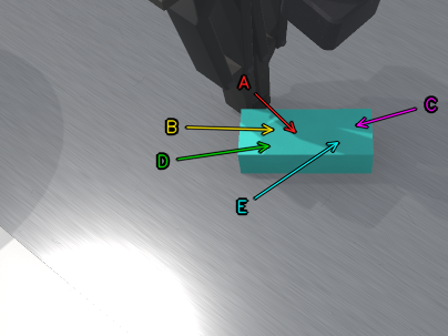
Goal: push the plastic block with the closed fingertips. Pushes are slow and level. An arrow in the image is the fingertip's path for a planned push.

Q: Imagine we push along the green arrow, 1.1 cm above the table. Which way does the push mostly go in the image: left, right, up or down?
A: right

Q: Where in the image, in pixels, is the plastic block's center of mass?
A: (306, 141)

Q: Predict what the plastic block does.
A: It slides along with almost no turn.
